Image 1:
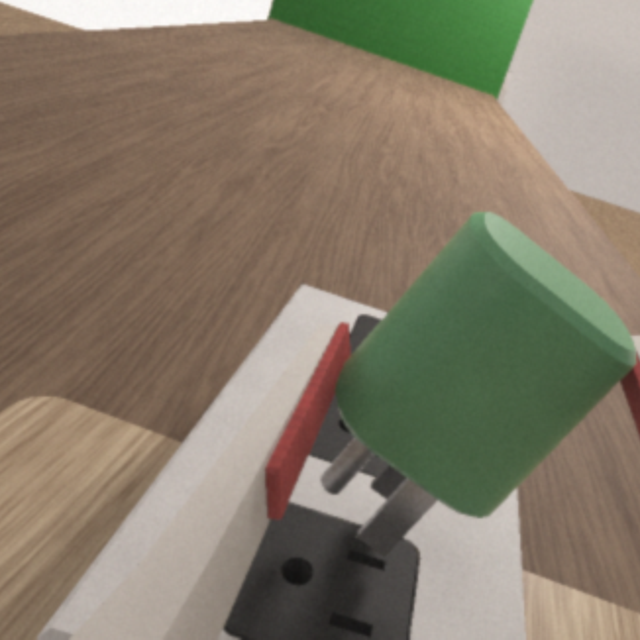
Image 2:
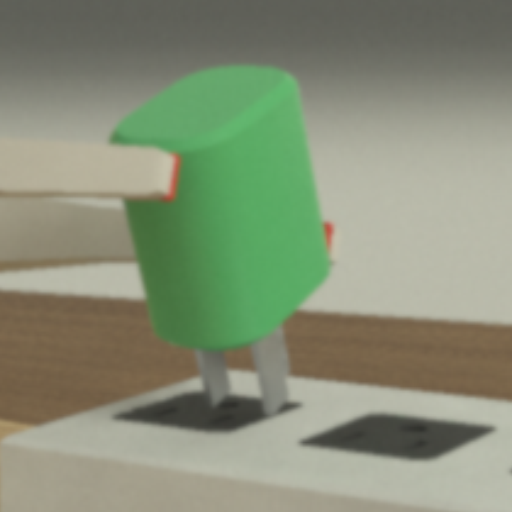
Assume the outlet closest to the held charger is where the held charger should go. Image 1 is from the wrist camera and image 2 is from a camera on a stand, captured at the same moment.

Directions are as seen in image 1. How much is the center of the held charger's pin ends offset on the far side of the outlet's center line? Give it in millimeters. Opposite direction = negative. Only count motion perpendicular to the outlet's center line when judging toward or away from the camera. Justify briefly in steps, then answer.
Image 1: leading end at (354, 503), outlet at (330, 581)
Image 2: leading end at (262, 389), outlet at (208, 410)
Let g be the gap along the axis, d the offset away from image 1's camera, and s the offset to the right in image 1
s ≈ -0.8 mm
In image 1 it looks 12.5 mm out along the axis: 0.69 g + 0.72 d = 12.5
In image 2 it looks 3.7 mm out along the axis: 0.98 g - 0.13 d - 0.17 s = 3.7
Solving: g = 5.3 mm, d = 12.3 mm
So: 12.3

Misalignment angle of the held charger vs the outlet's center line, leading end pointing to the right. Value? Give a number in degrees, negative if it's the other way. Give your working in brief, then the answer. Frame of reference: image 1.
Leading end at (354, 503)
50 mm back along its center line: (529, 311)
If it were straight, that would be at (441, 265)
The difference has a component of 98.9 px to the right
At about 5.81 px/mm, that's 98.9 / 5.81 = 17.0 mm
Its tail end leans asin(17.0 / 50) = 20° that way, so its leading end points to the left
So: -20

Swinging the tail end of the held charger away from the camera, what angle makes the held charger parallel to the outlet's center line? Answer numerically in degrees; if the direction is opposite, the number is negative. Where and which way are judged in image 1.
-2

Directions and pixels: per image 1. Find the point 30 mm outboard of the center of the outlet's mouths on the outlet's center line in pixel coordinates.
(384, 433)

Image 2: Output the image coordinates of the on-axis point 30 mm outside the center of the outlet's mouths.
(206, 254)

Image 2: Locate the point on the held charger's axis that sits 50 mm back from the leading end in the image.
(211, 143)

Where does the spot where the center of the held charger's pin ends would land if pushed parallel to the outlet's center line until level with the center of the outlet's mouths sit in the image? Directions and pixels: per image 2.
(262, 417)

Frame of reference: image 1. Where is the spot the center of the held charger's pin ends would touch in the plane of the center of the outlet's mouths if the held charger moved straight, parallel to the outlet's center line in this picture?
(346, 526)
